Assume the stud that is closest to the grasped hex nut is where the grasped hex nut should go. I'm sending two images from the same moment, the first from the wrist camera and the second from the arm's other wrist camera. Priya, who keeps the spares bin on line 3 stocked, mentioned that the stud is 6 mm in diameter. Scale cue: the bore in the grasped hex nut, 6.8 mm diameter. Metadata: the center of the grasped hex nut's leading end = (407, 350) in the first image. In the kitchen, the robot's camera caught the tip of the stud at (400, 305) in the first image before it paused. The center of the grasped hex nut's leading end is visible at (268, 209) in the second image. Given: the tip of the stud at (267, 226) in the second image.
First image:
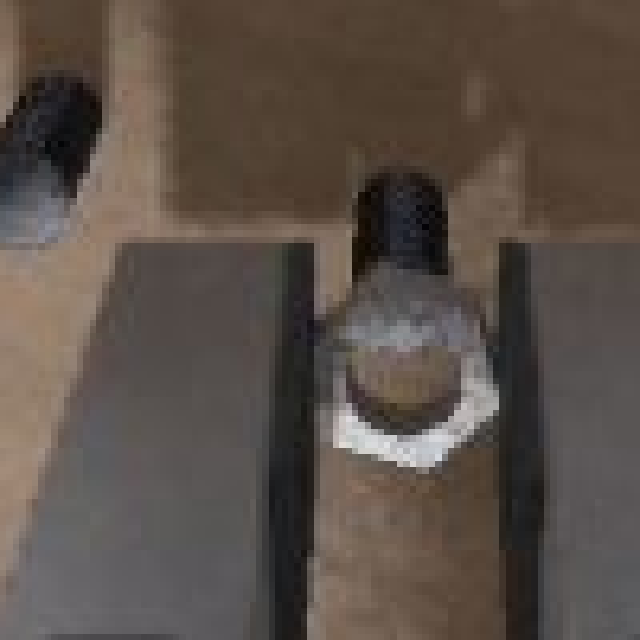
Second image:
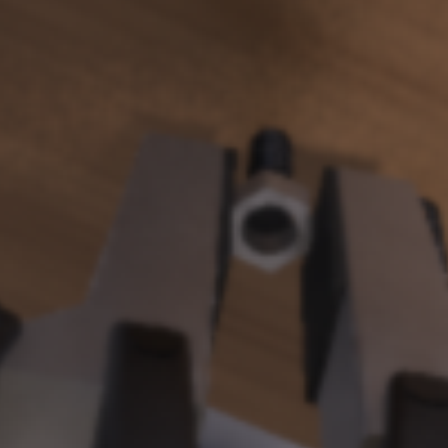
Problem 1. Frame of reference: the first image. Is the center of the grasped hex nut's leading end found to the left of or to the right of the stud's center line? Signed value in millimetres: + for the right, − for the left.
0.4

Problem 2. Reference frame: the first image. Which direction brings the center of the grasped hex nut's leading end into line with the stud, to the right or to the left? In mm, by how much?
0.4 mm left

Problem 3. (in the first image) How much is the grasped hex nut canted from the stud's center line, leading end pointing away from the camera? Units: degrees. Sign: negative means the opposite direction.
-2

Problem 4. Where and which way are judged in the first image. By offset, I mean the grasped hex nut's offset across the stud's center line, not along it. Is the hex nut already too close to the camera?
No

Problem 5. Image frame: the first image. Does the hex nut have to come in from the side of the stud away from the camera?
Yes
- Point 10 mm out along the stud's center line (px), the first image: (400, 358)
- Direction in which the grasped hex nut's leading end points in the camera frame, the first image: [0.04, -0.29, 0.96]
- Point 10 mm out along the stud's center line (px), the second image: (265, 270)
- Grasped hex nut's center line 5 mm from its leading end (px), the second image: (269, 229)
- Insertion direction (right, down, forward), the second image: [0.02, -0.45, 0.89]
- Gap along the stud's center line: 0.4 mm
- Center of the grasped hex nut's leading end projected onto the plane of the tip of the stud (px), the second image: (268, 207)
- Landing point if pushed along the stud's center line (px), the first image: (407, 347)
